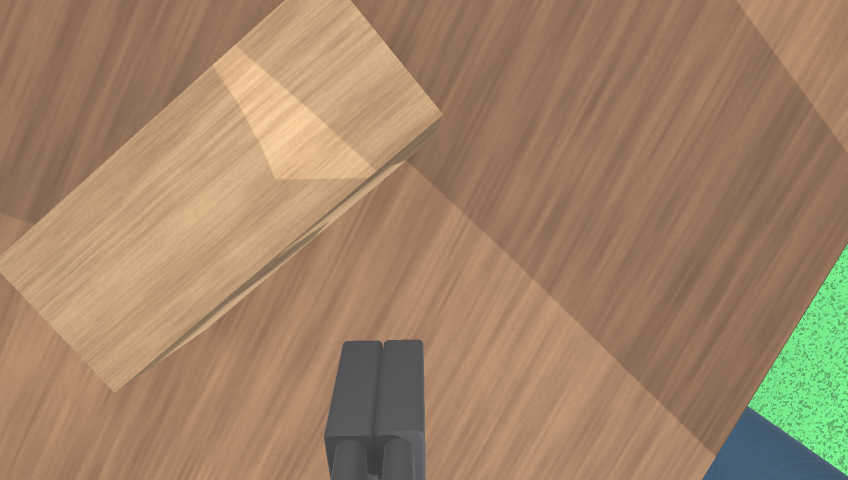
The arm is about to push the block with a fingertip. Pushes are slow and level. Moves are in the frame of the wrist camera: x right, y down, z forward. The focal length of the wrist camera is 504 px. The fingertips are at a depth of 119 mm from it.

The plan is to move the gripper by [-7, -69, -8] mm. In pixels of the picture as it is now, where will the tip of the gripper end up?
[349, 61]

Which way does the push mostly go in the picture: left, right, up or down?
up

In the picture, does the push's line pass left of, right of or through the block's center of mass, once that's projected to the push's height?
Right of it

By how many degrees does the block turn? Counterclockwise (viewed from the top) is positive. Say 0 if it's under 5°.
30
